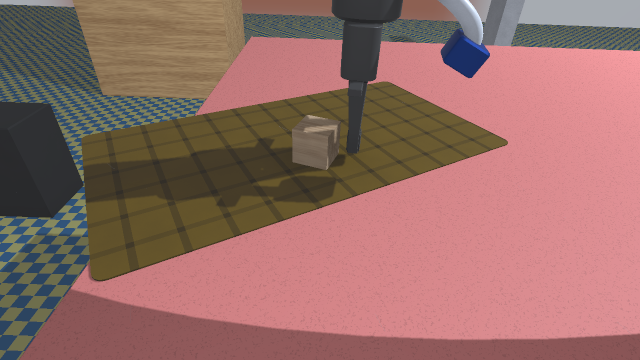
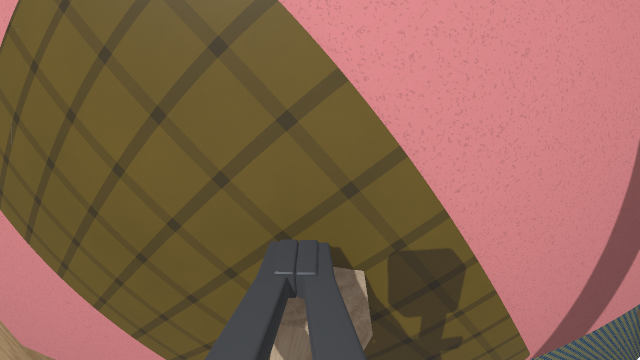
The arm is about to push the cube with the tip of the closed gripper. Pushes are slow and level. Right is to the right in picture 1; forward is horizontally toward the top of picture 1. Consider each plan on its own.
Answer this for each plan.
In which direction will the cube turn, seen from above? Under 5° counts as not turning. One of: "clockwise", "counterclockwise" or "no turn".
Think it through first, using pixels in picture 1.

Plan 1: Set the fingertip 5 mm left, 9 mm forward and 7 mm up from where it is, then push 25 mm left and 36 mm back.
Center of mass: [316, 141]
Path: [348, 137] to [323, 154]
Looking along the push, its line passes 22 mm left of the center of mass.
Pushing on the left turns it clockwise.
Answer: clockwise

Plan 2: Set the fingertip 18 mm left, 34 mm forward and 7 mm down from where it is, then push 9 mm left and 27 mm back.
Center of mass: [316, 141]
Path: [334, 137] to [326, 149]
Looking along the push, its line passes 8 mm left of the center of mass.
Pushing on the left turns it clockwise.
Answer: clockwise
